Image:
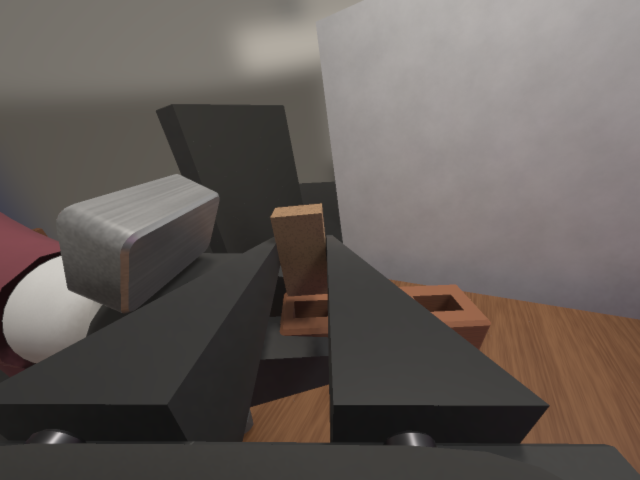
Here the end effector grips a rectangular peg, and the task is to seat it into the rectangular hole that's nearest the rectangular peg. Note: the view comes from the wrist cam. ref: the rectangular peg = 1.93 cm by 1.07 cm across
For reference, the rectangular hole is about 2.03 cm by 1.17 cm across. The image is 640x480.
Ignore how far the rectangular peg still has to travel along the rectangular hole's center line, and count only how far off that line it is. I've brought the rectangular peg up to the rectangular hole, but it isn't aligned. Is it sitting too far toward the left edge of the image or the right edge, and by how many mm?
The left edge, 2.0 mm
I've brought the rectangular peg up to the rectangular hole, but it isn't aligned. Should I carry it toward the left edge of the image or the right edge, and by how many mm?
The right edge, 2.0 mm
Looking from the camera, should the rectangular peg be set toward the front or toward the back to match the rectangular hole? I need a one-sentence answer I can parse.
It should be set toward the front.
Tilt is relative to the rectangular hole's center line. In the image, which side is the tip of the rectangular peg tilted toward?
Right
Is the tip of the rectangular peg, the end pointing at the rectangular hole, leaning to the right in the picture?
Yes
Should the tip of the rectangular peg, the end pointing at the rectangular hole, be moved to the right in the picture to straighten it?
No
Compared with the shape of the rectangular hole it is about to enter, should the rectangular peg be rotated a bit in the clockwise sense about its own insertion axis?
No
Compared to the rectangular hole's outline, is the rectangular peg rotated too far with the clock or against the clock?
with
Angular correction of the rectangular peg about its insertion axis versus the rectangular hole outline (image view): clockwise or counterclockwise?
counterclockwise
